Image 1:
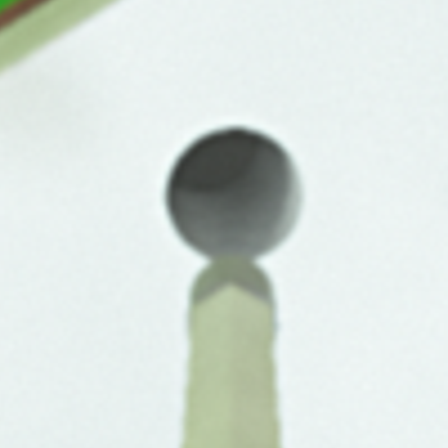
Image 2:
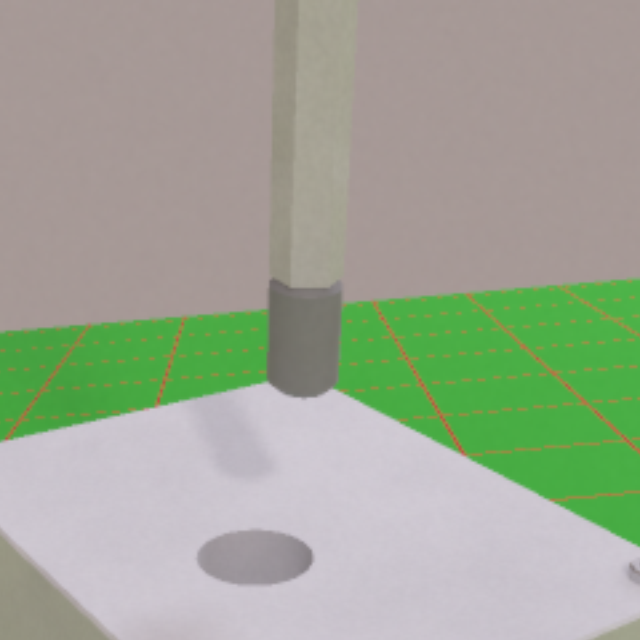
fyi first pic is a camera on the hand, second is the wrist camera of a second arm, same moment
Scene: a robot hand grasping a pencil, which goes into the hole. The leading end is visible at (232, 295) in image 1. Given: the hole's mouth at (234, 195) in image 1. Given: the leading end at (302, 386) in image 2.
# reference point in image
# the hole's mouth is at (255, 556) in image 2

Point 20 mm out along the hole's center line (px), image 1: (252, 231)
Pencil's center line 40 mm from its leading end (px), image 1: (232, 415)
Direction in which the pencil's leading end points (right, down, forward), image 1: [0.00, -0.21, 0.98]
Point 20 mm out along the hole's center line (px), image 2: (255, 407)
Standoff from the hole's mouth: 24 mm
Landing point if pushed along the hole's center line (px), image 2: (299, 564)
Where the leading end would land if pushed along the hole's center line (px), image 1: (212, 246)

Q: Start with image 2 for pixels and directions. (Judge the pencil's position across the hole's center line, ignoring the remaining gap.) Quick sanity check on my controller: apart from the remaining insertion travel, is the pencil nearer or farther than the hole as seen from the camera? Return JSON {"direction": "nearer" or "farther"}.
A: {"direction": "nearer"}

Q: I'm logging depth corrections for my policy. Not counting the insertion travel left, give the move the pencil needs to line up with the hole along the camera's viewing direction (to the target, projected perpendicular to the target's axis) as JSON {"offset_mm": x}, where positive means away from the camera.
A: {"offset_mm": 2}

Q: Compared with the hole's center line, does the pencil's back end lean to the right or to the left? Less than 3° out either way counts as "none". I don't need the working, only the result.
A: none

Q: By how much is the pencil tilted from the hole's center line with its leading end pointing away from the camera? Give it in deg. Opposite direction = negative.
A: 5

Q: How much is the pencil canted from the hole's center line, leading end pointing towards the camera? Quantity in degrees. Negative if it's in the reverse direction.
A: -5
